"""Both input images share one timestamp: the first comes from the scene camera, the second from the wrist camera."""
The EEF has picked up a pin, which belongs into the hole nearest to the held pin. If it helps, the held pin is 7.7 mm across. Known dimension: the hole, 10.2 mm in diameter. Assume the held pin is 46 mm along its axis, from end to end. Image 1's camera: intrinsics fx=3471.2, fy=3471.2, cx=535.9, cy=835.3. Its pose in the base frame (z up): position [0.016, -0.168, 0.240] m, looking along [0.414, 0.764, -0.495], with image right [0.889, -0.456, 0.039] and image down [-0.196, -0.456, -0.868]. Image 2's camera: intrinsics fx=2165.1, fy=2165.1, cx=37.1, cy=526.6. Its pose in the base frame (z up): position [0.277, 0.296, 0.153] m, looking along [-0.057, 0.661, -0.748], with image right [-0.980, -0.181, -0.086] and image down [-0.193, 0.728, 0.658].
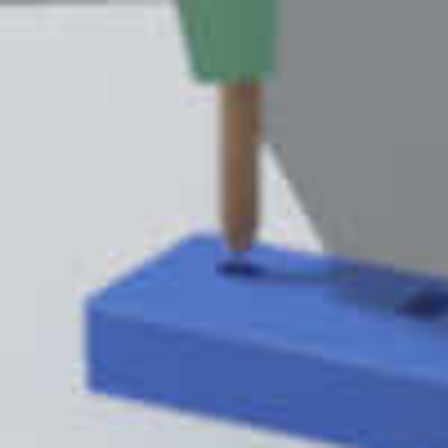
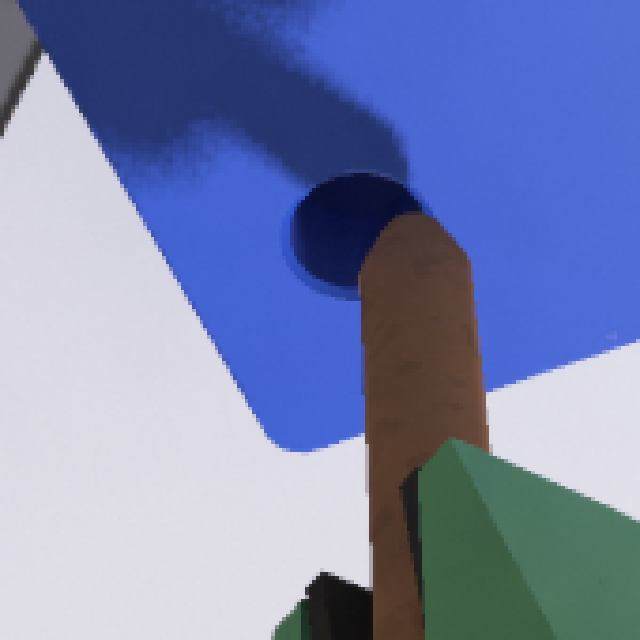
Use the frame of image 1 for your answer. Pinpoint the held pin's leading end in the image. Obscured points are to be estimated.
x=239, y=250
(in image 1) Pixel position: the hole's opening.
x=245, y=267
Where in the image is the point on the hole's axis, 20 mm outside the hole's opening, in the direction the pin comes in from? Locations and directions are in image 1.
x=245, y=160
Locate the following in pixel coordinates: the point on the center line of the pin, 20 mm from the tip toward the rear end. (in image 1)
x=239, y=141
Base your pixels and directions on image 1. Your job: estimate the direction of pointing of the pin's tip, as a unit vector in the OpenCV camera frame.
[-0.04, 0.87, 0.49]
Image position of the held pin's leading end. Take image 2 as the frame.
x=413, y=239
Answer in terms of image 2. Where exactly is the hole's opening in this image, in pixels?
x=357, y=237
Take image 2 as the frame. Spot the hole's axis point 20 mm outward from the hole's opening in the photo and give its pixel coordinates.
x=365, y=403
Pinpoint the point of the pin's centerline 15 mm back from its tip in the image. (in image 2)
x=422, y=367
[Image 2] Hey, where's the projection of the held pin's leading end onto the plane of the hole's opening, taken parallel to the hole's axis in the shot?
x=410, y=201
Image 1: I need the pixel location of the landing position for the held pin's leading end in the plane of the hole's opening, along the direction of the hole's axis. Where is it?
x=240, y=276
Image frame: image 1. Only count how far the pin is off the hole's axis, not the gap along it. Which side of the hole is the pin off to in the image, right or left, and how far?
Left, 1.1 mm
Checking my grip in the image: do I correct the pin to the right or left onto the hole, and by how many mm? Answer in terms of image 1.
Right, 1.1 mm
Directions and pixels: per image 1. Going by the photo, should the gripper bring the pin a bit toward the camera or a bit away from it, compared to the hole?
A bit away from the camera, 4.7 mm.
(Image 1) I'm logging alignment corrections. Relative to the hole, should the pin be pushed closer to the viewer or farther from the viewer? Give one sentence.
It should be pushed farther from the viewer.
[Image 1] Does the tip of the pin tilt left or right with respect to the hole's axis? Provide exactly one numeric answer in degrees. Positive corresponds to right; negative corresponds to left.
0
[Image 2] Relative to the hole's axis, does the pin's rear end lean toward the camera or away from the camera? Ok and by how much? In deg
0 degrees
